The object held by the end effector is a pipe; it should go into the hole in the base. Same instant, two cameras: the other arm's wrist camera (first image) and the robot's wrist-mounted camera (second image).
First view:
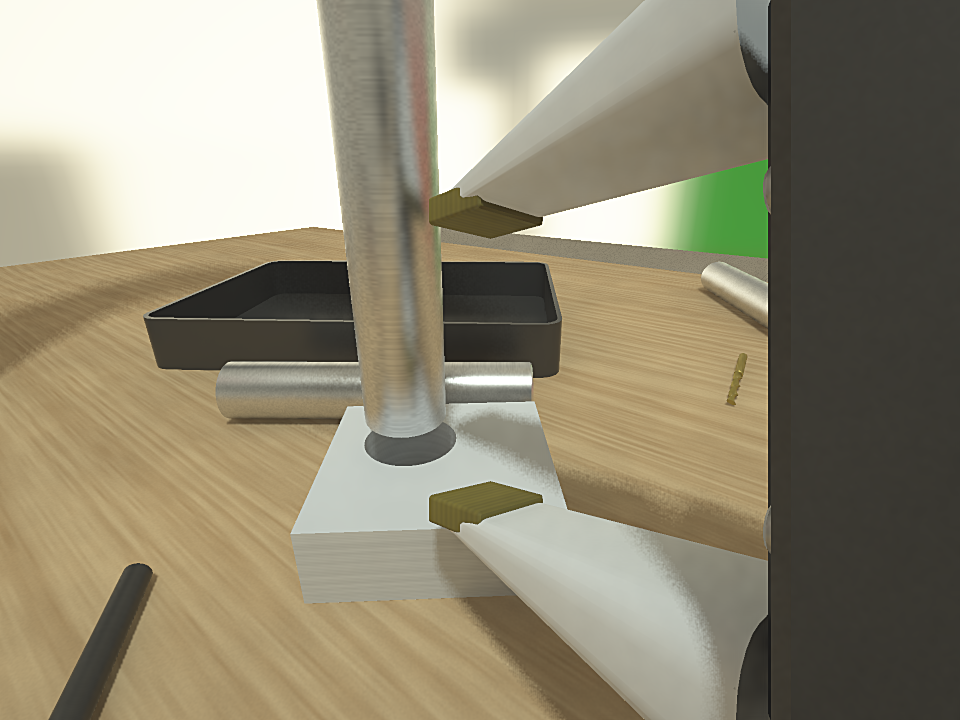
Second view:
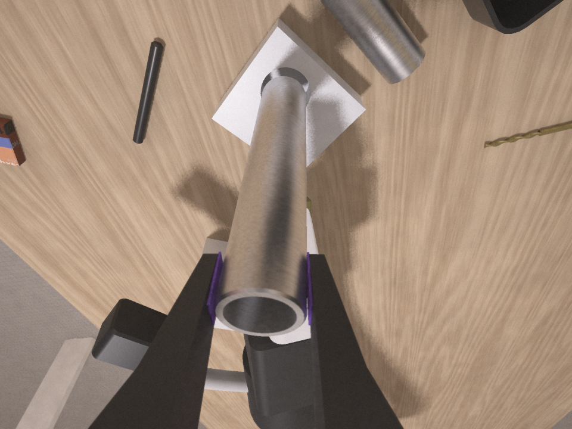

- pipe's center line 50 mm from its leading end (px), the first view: (394, 262)
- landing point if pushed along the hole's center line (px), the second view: (284, 92)
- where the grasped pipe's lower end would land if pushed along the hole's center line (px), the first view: (407, 439)
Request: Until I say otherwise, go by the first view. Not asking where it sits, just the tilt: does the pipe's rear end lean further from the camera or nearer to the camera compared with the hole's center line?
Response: nearer
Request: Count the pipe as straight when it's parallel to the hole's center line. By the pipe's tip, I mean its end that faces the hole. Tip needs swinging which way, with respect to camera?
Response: Toward the camera.
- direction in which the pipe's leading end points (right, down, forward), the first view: [-0.01, 0.90, 0.44]
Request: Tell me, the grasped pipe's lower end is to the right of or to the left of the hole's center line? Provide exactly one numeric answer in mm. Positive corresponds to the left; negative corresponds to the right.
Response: 1.0
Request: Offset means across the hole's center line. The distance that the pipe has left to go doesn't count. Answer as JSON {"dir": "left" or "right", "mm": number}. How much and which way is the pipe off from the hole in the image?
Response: {"dir": "left", "mm": 1.0}
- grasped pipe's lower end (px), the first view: (405, 414)
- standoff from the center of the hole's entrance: 9.5 mm
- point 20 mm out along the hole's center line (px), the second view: (284, 107)
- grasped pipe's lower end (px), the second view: (283, 98)
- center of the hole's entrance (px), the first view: (410, 439)
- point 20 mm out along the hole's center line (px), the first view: (406, 385)
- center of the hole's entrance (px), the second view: (285, 93)
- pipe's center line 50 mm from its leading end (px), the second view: (278, 145)
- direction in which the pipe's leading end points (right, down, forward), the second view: [0.04, -0.70, 0.72]
